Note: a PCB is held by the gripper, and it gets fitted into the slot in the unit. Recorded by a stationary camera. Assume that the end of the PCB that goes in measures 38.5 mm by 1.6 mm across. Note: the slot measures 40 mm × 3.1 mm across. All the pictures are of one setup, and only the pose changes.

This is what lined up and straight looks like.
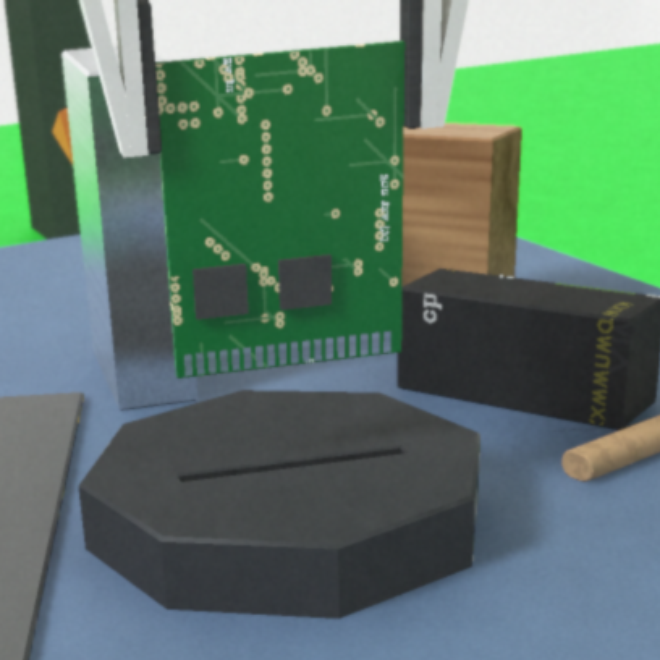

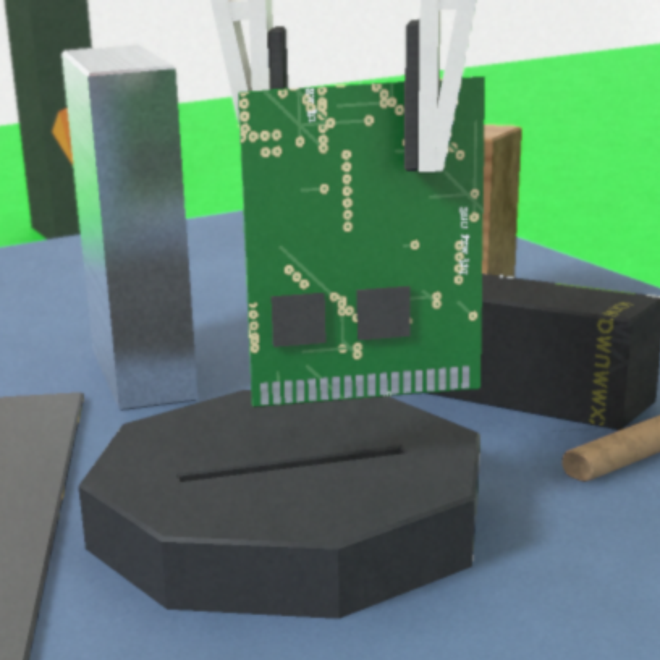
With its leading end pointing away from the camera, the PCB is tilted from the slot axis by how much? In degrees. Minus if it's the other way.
-7.1
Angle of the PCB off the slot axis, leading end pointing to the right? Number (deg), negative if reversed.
0.5
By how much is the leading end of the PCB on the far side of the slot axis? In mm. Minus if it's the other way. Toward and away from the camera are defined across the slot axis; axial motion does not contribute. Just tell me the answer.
-2
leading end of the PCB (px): (366, 397)

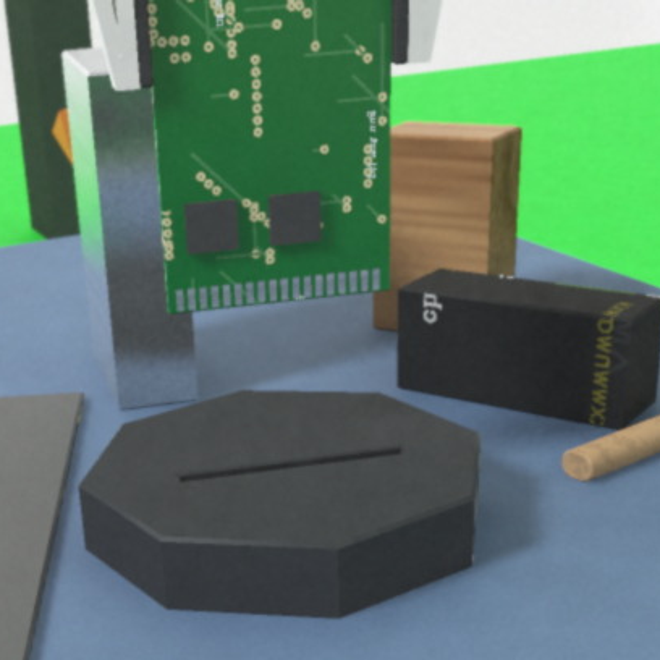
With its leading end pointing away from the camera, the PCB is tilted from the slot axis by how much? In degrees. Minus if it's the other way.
-0.7
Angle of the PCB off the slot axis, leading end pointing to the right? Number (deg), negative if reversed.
0.0
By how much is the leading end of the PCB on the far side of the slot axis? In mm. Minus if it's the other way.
8
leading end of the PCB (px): (279, 301)

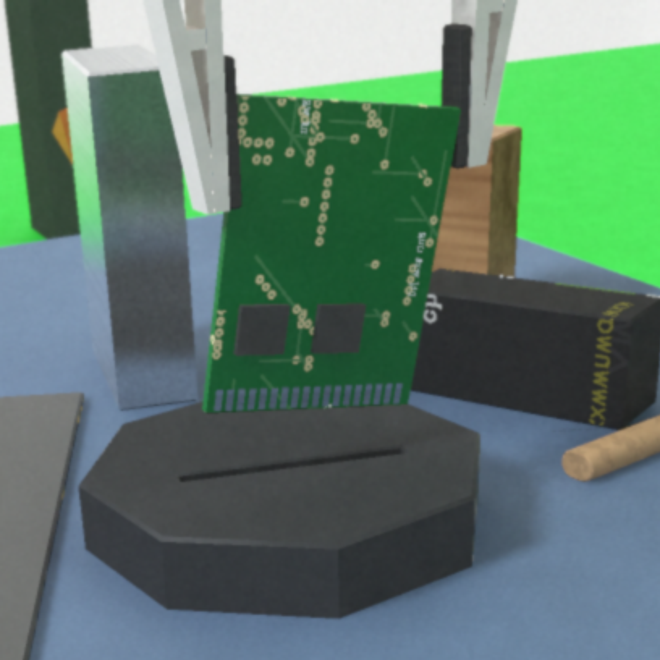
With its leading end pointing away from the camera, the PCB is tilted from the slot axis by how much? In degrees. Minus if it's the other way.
-2.4
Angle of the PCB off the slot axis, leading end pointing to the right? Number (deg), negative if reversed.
-9.2
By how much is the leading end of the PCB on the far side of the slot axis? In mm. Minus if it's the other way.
-2
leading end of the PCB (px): (308, 407)

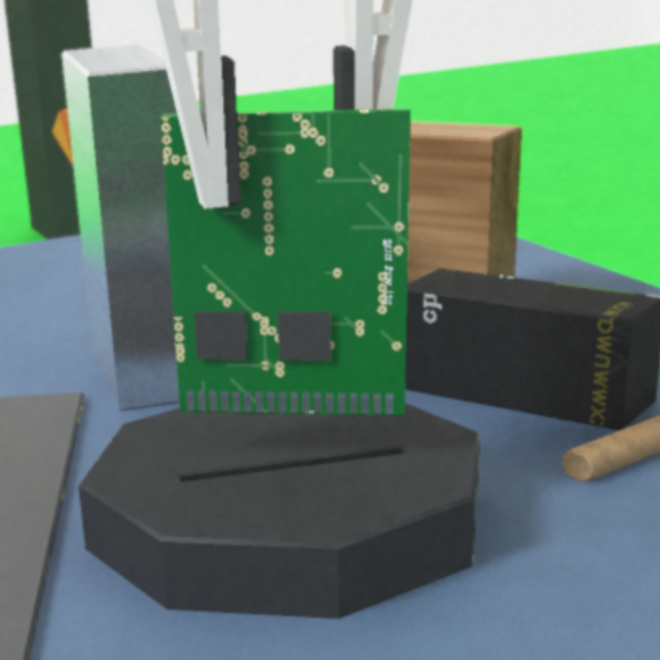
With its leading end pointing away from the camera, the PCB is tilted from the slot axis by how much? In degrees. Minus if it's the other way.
0.5
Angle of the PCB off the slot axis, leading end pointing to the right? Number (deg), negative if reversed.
-0.5
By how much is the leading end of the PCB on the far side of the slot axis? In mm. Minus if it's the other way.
0
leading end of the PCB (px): (290, 412)

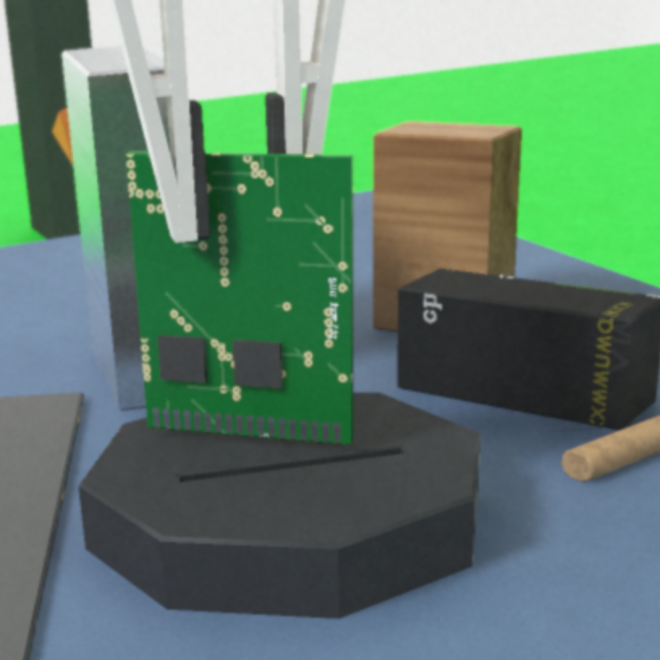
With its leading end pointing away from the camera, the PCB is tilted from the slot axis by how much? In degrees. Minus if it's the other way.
0.6
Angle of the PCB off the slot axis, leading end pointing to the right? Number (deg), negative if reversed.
-0.4
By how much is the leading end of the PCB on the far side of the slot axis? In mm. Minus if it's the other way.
10
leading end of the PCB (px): (247, 434)
